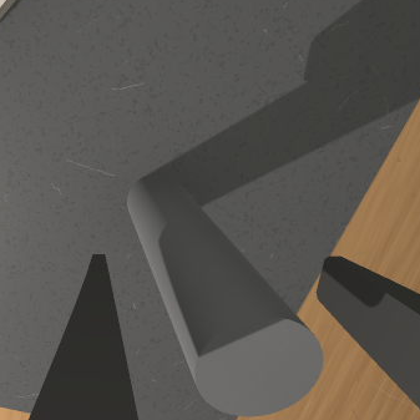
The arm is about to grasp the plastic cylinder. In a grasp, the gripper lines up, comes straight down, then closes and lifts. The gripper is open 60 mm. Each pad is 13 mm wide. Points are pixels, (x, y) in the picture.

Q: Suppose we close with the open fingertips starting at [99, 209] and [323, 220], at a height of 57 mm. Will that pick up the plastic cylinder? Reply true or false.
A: false
